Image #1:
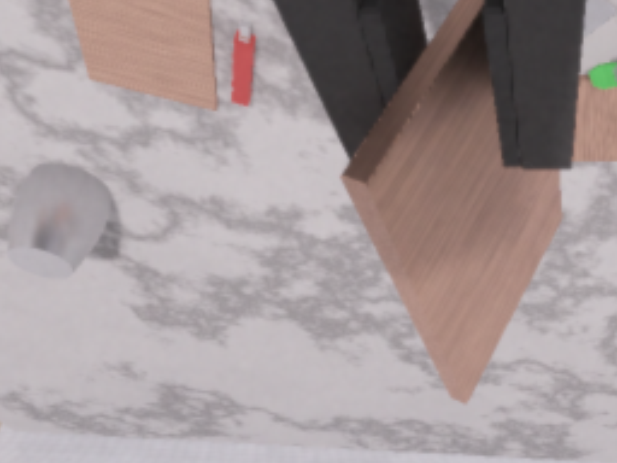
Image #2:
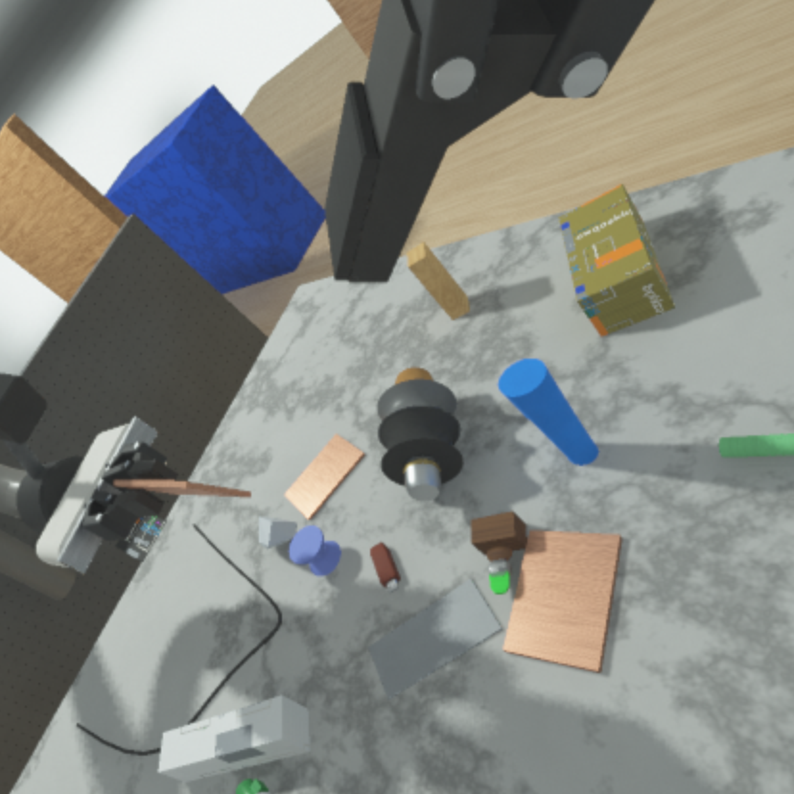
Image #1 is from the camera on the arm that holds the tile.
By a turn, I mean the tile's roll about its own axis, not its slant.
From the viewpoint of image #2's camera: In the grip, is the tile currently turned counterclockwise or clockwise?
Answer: counterclockwise
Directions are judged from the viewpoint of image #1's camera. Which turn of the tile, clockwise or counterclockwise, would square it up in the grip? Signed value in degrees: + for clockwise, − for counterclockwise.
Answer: -23
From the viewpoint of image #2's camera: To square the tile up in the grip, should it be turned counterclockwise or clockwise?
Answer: clockwise
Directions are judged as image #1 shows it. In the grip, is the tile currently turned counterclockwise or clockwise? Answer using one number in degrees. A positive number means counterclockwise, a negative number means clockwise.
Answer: -23
